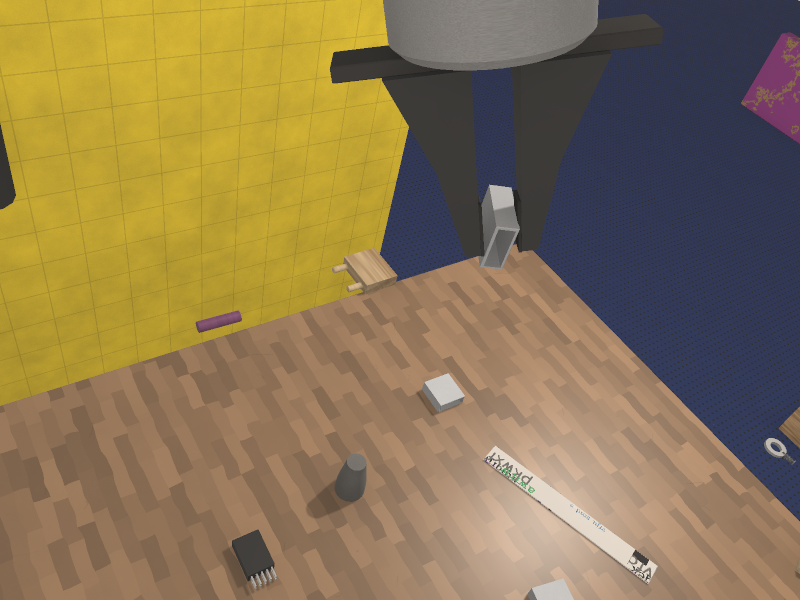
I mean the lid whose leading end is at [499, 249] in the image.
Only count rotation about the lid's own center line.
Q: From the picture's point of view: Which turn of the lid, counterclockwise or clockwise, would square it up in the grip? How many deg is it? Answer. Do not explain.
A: counterclockwise, 17.3°

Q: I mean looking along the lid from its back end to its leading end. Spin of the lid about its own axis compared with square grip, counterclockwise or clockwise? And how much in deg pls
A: counterclockwise, 17.3°

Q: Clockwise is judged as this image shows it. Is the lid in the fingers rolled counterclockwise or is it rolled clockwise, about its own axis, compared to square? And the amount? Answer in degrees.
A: clockwise, 17.3°
